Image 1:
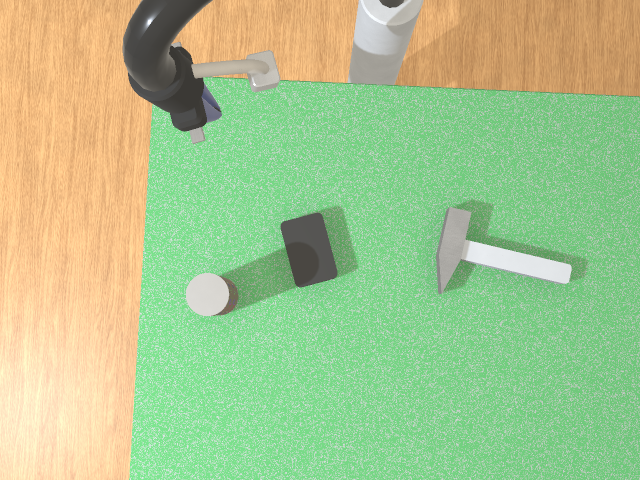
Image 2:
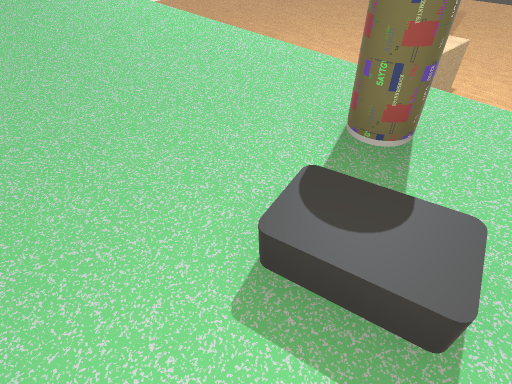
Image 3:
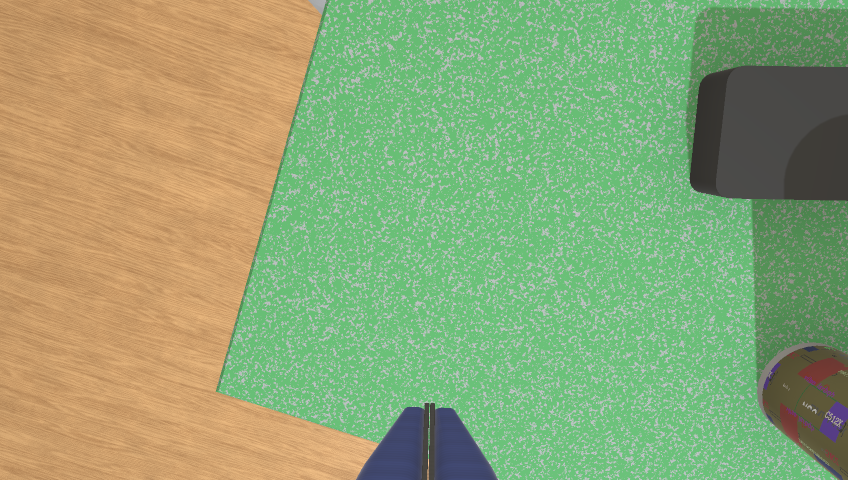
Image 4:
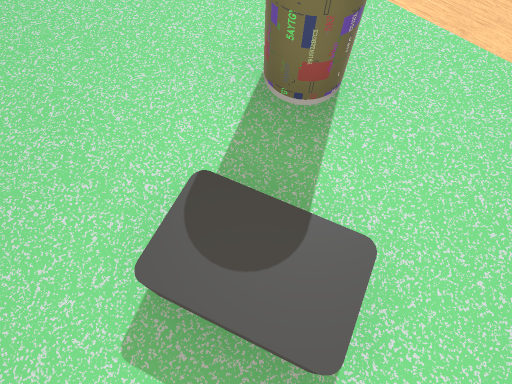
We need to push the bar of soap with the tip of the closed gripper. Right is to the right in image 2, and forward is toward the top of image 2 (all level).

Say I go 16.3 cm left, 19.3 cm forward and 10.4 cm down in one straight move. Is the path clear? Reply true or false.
false
